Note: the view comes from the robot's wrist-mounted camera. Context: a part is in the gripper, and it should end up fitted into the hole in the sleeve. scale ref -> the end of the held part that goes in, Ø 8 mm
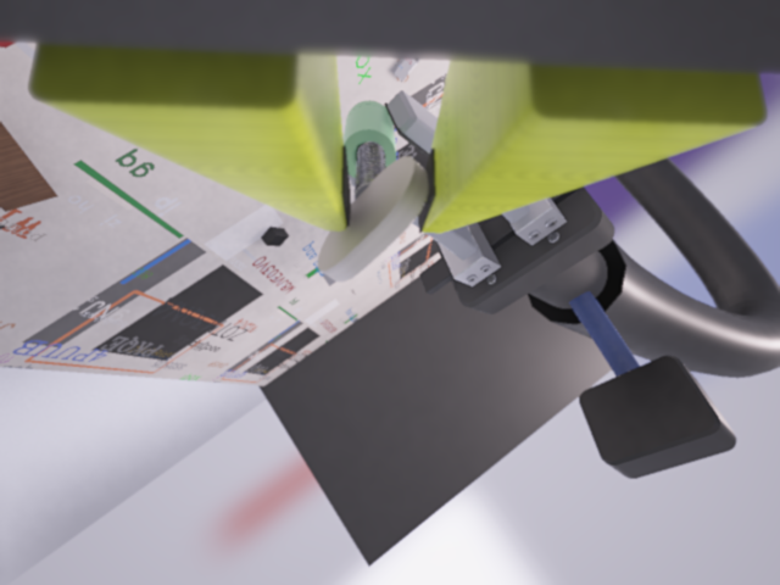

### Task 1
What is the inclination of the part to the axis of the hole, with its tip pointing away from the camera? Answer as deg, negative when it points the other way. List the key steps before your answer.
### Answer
Tip at (371, 154)
30 mm back along its center line: (370, 205)
If it were straight, that would be at (370, 213)
The difference has a component of 7.1 px toward the camera
At about 3.85 px/mm, that's 7.1 / 3.85 = 1.8 mm
Its rear end leans asin(1.8 / 30) = 3° that way, so its tip points away from the camera
So: 3

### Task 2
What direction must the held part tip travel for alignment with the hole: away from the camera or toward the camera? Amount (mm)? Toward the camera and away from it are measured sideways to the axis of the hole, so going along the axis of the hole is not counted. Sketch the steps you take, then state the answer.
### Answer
Tip at (371, 154), hole at (368, 157)
Gap along the axis ≈ 2.6 mm
Pushed straight in, it lands at (371, 150)
Its miss has a component of 6.3 px toward the camera
Scale that way ≈ 3.35 px/mm
Offset = 6.3 / 3.35 = 1.9 mm
So: away, 1.9 mm
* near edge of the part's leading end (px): (371, 141)
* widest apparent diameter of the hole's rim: 29 px
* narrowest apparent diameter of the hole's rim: 28 px
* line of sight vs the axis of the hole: 25°
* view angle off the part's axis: 21°
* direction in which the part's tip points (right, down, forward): [-0.03, -0.65, 0.76]
